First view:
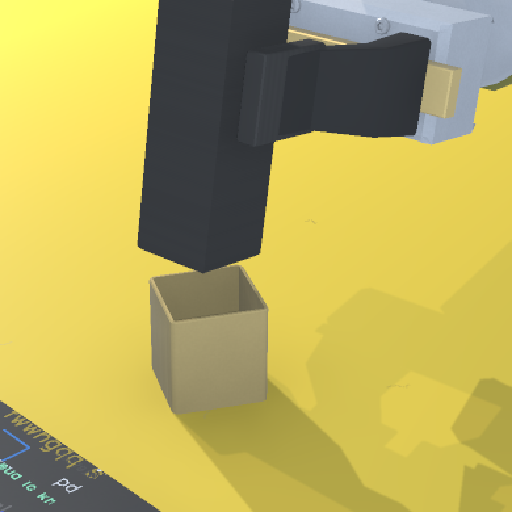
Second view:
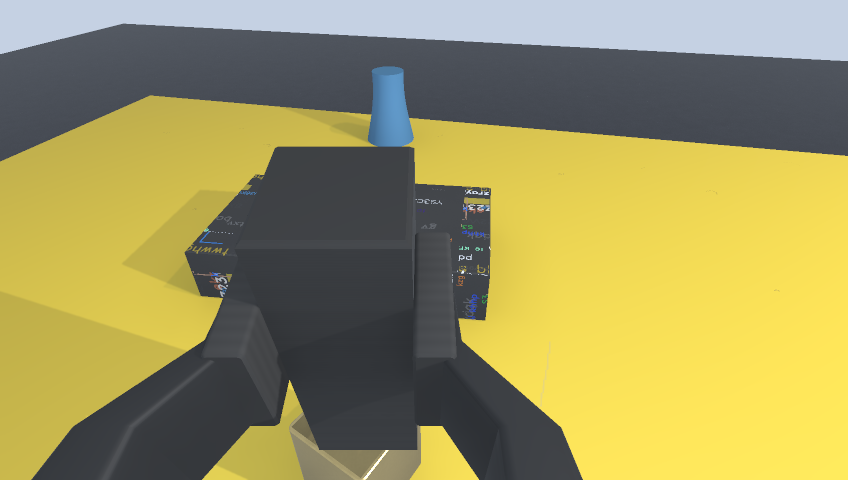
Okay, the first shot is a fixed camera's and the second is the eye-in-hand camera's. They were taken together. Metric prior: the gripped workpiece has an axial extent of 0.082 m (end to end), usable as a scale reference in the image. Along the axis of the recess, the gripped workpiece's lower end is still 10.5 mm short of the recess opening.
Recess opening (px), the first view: (207, 292)
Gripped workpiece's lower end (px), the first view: (198, 252)
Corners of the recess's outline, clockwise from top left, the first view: (152, 277), (238, 265), (265, 308), (174, 321)
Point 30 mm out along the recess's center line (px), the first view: (206, 204)
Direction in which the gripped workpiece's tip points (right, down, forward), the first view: [-0.06, 0.90, 0.42]
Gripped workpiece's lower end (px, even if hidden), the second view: (372, 404)
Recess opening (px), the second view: (355, 416)
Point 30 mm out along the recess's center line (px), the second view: (346, 351)
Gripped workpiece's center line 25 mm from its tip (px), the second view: (364, 360)
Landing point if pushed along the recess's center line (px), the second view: (374, 425)
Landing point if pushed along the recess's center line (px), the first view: (198, 282)

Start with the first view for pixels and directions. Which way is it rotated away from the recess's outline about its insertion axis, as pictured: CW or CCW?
CCW

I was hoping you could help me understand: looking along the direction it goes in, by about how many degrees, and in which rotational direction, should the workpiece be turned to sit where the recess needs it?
34° clockwise

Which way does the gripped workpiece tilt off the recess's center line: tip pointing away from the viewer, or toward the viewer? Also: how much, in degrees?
8° toward

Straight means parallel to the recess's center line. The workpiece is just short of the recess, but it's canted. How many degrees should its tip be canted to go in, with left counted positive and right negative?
-6°

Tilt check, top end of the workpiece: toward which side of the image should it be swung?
Left

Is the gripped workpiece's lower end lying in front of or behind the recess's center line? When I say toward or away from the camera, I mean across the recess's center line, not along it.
Behind

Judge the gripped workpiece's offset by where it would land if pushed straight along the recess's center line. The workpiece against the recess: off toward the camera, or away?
away

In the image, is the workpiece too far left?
Yes

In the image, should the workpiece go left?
No
